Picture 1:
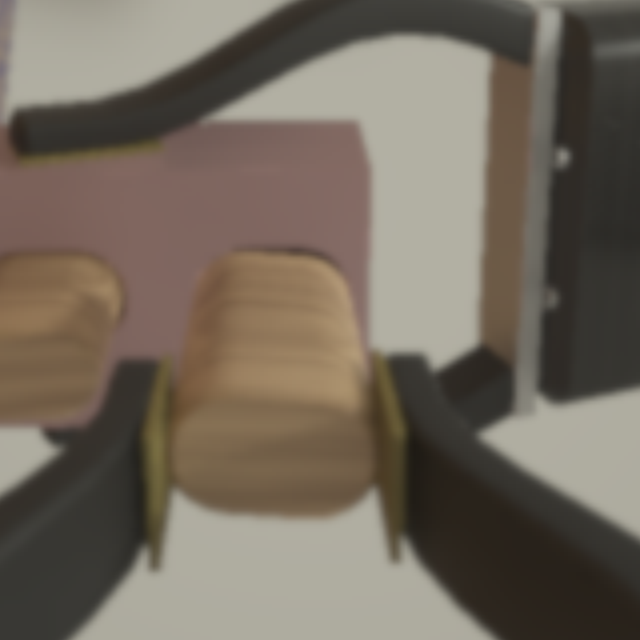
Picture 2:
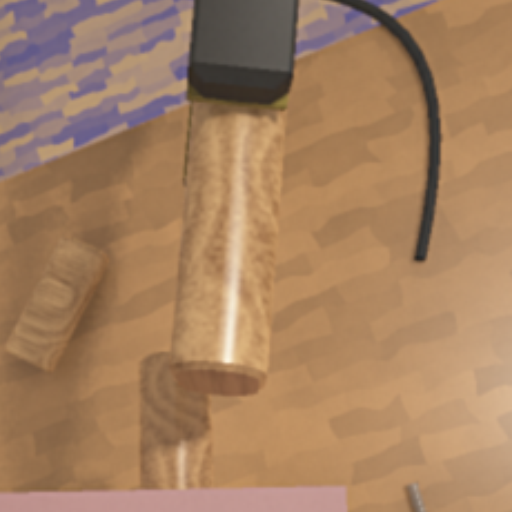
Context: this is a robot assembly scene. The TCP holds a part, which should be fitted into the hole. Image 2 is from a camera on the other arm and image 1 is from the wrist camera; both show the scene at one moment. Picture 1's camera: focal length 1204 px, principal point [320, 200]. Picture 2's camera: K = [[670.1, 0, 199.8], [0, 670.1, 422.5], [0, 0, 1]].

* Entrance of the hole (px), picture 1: [271, 295]
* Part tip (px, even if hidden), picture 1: [271, 299]
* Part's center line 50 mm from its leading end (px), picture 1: [273, 408]
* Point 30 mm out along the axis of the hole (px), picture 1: [272, 364]
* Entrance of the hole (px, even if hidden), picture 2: [178, 491]
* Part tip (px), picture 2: [218, 384]
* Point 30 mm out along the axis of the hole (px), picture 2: [175, 331]
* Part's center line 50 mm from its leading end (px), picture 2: [238, 132]
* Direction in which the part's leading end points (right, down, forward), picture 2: [-0.08, 0.99, -0.12]
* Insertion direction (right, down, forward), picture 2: [0.02, 0.99, -0.12]
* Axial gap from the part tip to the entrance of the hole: 19.8 mm
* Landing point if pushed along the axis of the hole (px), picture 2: [220, 491]
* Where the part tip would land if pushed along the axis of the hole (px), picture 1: [271, 258]

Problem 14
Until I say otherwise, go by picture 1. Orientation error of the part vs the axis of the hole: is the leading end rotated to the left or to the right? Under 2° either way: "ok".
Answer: ok

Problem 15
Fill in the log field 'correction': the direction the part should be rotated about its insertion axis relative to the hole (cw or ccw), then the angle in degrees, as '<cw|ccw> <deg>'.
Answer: ccw 6

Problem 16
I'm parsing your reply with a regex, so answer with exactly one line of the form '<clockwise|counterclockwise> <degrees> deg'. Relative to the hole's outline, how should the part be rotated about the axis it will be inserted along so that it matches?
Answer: counterclockwise 6 deg

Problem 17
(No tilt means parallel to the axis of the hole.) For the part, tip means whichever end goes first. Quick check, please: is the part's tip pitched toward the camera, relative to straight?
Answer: No

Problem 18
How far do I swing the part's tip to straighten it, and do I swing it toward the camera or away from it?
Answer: 6°, toward the camera

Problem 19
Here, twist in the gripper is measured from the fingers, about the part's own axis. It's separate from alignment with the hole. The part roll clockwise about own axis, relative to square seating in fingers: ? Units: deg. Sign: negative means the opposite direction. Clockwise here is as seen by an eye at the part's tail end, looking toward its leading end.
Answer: 6

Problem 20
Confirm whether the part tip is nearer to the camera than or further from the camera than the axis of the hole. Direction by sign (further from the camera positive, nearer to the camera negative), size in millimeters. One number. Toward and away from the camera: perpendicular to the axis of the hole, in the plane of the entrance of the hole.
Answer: -7.7
